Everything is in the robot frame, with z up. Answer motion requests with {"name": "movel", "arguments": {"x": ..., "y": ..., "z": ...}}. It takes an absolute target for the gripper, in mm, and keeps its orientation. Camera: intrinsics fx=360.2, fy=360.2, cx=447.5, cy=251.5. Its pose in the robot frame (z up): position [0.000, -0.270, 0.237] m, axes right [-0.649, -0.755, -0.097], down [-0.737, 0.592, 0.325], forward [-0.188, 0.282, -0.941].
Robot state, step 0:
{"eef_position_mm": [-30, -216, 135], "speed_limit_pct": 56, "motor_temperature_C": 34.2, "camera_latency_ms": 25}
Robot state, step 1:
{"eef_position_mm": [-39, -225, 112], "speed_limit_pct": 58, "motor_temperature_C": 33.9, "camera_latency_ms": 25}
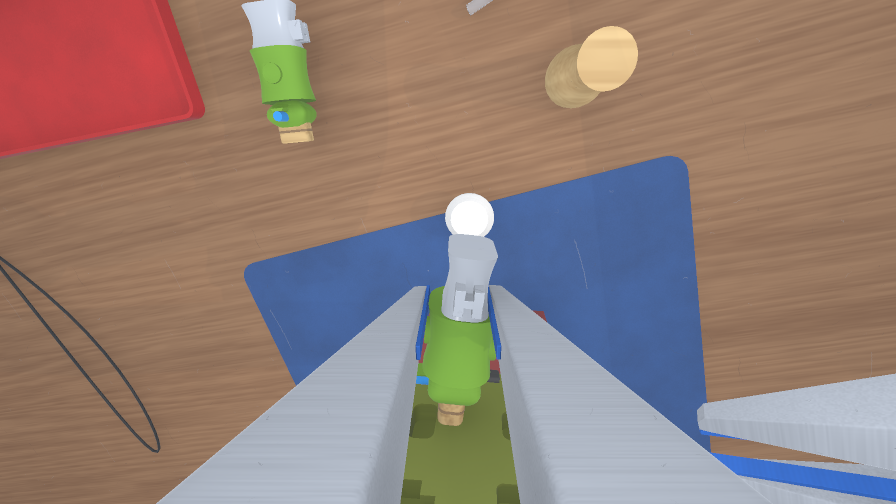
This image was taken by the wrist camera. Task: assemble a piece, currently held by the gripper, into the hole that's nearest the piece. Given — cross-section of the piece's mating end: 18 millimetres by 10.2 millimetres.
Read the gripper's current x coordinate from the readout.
-39 mm
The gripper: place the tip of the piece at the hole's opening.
{"name": "movel", "arguments": {"x": -34, "y": -216, "z": 117}}
